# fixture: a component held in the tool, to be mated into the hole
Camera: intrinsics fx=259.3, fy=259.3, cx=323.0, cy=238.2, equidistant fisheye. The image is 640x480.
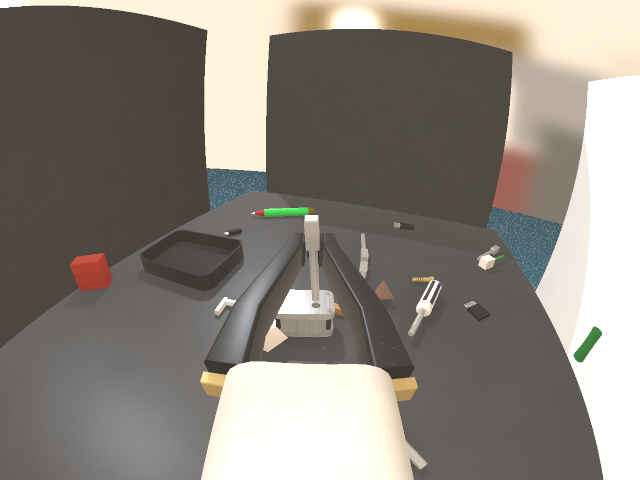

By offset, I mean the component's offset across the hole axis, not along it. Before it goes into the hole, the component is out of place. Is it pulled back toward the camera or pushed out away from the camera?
Pulled back
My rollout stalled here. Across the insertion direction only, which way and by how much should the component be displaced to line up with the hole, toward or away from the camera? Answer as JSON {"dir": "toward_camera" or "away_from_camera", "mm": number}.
{"dir": "away_from_camera", "mm": 3.8}
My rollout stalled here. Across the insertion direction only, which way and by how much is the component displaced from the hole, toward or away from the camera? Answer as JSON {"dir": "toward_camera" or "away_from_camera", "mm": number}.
{"dir": "toward_camera", "mm": 3.8}
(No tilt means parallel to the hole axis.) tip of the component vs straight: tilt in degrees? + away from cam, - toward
+9°
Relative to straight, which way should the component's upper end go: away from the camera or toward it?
Its upper end should go away from the camera.
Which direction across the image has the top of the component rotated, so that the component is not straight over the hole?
Left
